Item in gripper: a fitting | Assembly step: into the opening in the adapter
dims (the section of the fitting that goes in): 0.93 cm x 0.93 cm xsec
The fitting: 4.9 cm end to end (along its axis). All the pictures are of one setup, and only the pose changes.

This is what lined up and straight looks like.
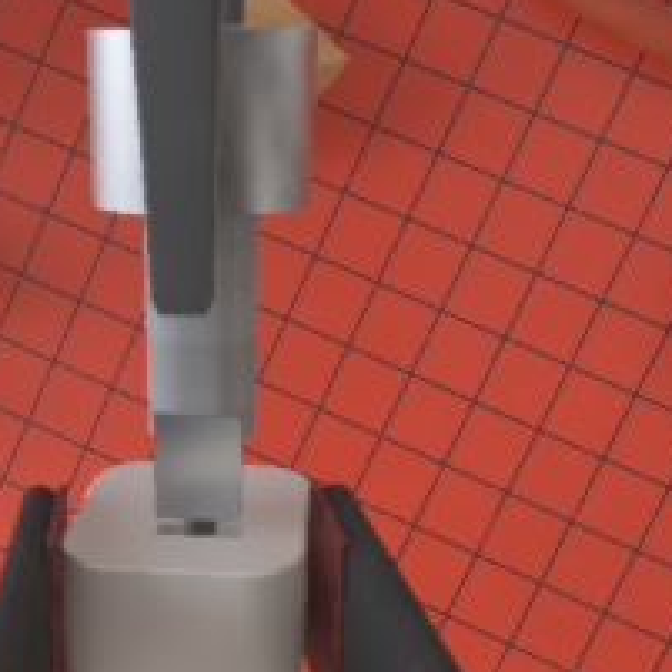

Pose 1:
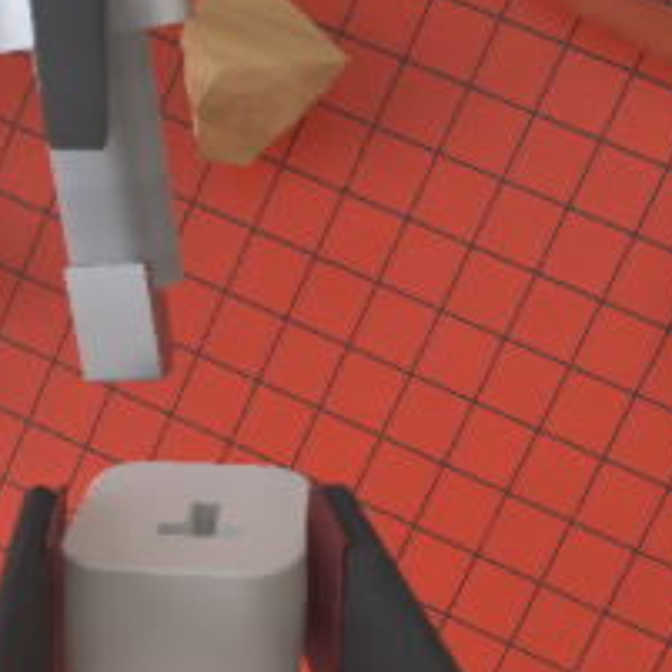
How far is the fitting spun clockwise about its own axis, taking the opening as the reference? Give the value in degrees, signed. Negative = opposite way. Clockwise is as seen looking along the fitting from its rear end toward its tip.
+18
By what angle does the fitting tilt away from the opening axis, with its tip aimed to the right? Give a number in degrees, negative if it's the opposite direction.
+8

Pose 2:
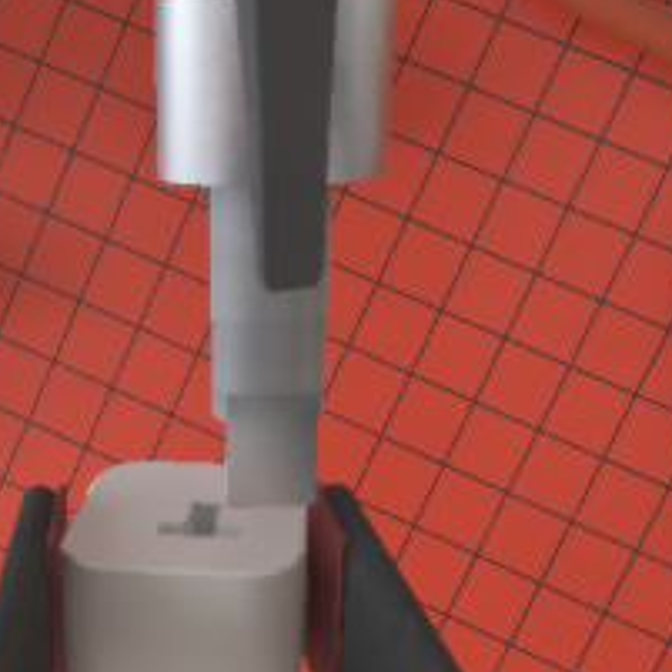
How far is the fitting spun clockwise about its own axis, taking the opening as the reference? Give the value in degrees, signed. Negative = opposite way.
-11
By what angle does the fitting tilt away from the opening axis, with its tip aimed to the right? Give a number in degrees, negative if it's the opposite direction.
0

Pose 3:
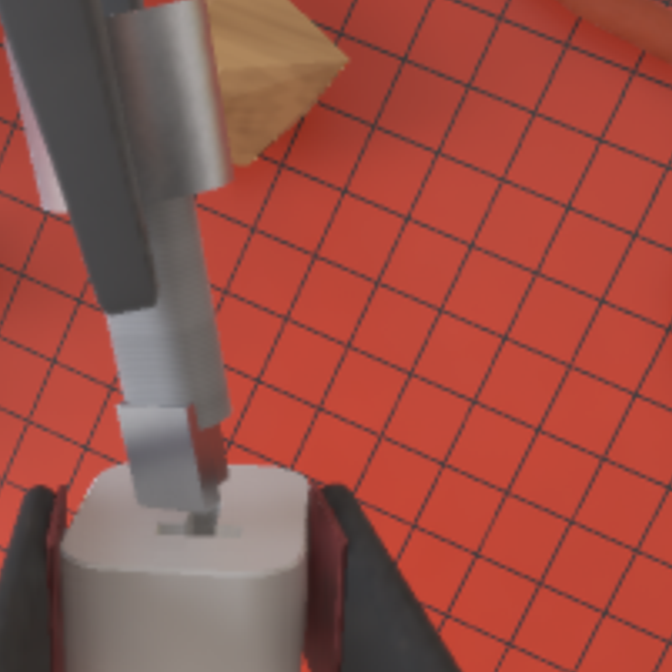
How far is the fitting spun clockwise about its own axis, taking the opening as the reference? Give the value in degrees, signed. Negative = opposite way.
+27
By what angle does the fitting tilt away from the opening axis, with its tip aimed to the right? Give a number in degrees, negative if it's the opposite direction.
+10

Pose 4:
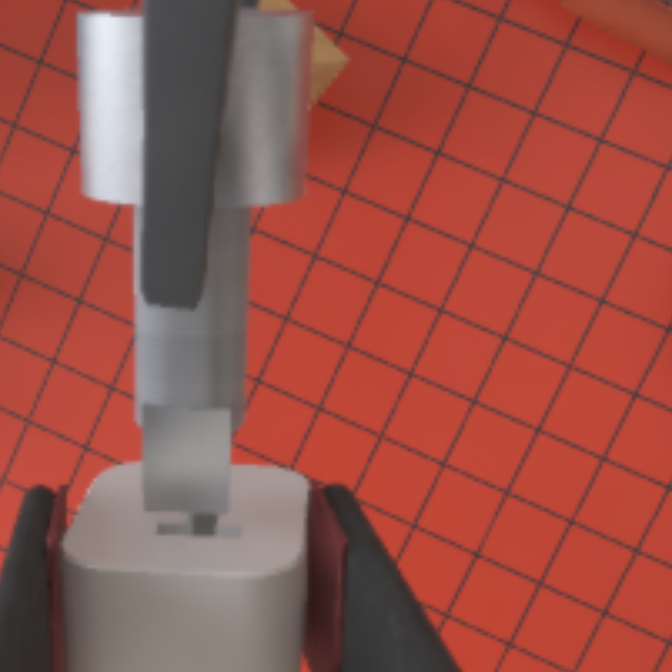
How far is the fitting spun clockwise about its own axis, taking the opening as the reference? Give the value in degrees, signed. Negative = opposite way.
-3
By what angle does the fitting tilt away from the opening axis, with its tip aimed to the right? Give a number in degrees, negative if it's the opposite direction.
-1

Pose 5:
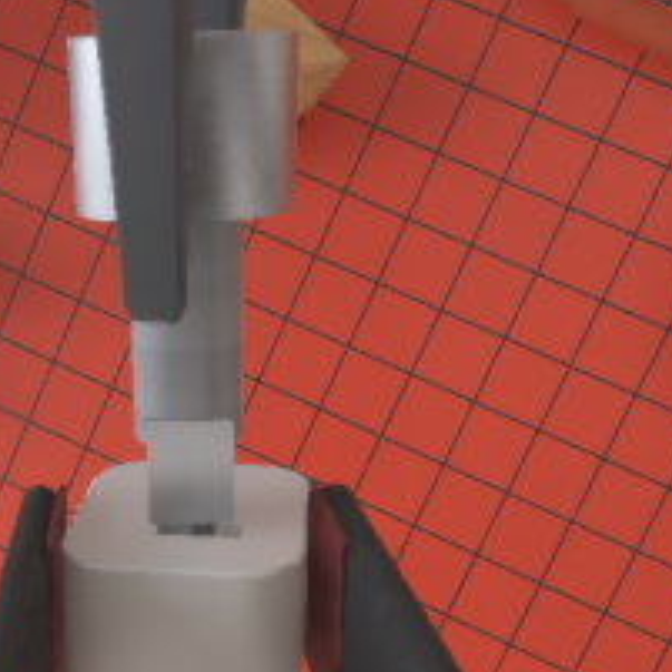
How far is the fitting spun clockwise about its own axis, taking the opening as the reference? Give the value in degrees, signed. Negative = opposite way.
-9
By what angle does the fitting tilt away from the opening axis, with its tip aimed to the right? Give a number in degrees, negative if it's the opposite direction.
0

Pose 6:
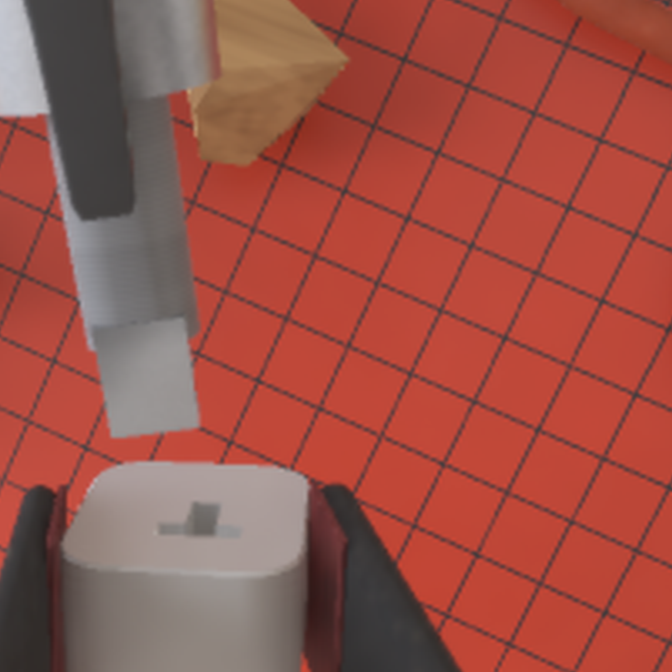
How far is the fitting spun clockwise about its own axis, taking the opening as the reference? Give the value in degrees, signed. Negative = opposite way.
-7
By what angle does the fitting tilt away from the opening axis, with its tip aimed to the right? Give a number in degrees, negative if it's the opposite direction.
+7

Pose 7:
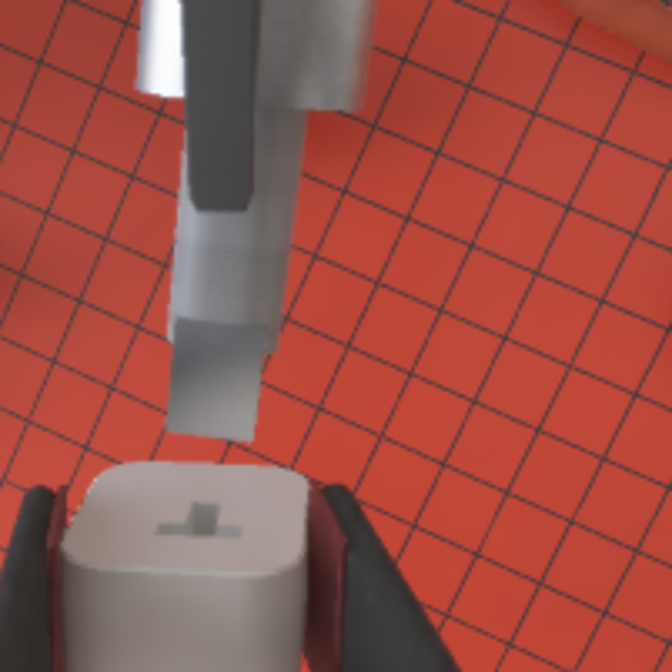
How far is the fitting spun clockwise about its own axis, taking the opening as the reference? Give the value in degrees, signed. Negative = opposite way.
0
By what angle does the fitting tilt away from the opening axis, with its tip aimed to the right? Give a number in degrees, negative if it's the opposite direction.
-6
